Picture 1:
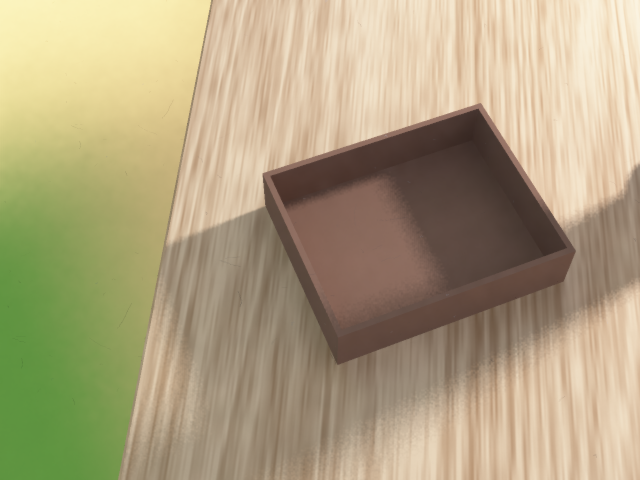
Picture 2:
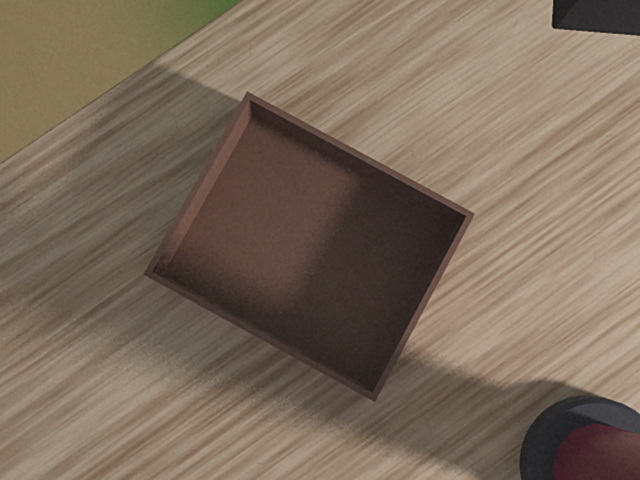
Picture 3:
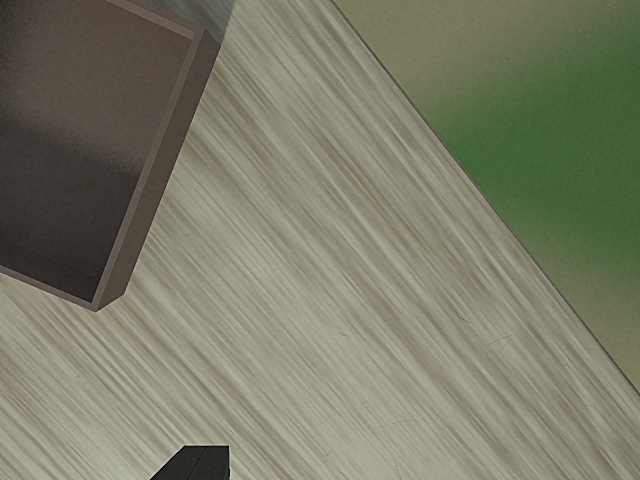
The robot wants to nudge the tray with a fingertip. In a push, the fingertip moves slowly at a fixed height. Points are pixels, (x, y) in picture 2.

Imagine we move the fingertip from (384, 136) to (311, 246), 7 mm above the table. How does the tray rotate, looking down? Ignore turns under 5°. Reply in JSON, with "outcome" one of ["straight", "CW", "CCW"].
{"outcome": "straight"}
